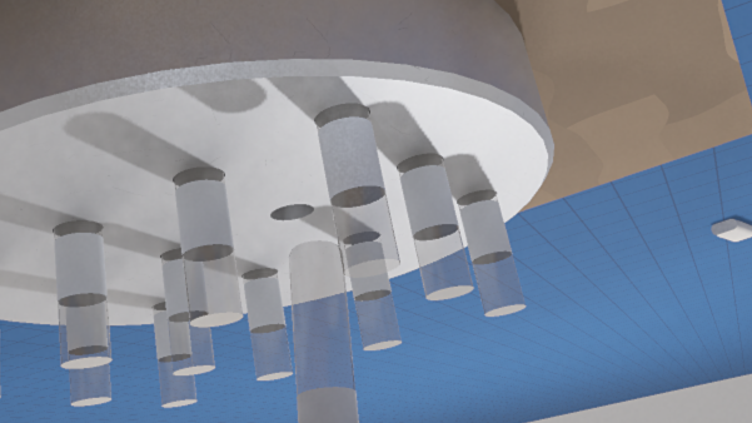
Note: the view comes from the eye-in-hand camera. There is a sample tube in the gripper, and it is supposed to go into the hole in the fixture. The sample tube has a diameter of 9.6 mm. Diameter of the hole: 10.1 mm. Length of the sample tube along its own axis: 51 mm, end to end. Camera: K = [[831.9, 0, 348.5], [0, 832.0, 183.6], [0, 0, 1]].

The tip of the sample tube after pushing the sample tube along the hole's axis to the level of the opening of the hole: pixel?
(297, 144)
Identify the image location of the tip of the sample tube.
(315, 250)
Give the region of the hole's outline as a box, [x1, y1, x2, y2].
[270, 203, 314, 220]
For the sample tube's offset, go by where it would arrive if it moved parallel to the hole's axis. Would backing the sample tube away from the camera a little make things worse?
No
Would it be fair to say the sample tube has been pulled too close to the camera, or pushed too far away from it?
pulled
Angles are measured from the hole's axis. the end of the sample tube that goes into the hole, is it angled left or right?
right
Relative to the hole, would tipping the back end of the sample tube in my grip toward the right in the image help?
Yes
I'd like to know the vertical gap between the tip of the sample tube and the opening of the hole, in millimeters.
21 mm
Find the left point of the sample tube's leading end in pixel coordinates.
(291, 252)
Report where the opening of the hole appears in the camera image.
(292, 212)
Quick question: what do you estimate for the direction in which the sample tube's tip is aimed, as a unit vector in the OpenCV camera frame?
[-0.09, -0.88, 0.47]
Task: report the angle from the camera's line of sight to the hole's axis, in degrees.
70°
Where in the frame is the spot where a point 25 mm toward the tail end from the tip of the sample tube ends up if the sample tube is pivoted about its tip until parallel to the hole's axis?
(339, 392)
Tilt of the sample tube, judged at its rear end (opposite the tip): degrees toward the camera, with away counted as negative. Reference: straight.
7°
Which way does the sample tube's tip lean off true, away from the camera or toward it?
Away
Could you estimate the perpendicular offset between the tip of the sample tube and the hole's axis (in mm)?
36 mm
